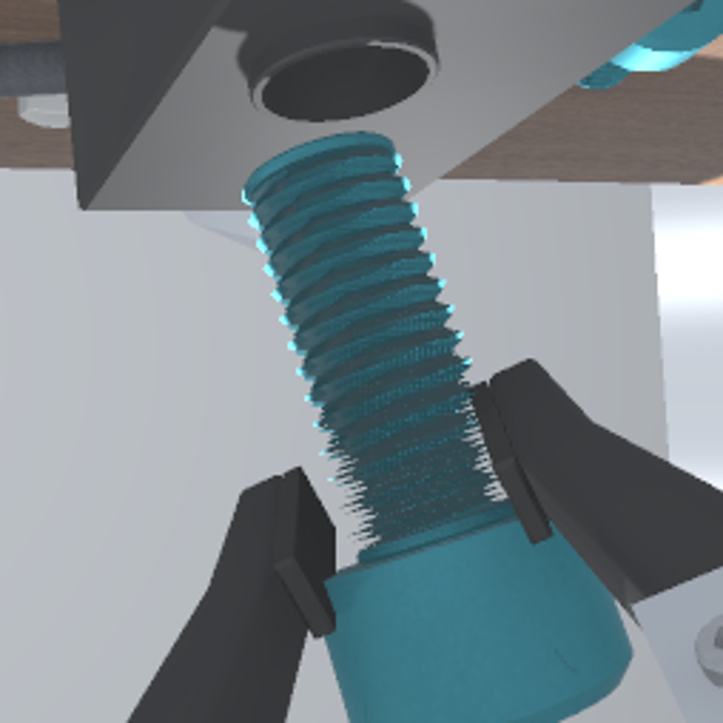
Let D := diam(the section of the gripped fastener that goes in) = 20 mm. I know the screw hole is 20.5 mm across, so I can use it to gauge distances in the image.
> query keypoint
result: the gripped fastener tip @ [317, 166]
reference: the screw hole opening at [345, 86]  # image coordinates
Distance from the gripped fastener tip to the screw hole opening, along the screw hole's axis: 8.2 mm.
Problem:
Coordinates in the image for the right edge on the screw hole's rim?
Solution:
[429, 72]
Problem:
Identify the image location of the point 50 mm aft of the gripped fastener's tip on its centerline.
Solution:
[454, 576]
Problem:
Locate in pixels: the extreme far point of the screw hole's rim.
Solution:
[349, 118]
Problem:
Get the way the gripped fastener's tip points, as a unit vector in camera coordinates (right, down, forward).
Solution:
[-0.30, -0.92, 0.24]
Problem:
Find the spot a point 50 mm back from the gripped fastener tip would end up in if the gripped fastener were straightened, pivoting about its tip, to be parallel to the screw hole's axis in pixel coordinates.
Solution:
[388, 593]
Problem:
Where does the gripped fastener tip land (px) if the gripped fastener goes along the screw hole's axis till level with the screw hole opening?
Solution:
[307, 104]
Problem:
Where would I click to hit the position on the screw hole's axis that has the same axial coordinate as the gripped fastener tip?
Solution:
[356, 150]
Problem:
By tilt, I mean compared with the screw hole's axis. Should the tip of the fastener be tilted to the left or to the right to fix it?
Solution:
The tip should be tilted to the right.
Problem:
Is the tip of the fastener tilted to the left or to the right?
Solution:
The tip is tilted to the left.
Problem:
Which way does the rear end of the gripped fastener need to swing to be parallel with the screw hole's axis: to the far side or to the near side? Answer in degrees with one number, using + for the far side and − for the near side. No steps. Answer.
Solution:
-0.6
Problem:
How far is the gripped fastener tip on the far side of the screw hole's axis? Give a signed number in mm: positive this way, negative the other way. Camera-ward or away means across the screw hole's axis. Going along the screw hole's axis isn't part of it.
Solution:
3.3
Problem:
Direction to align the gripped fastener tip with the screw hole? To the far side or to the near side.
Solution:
near side
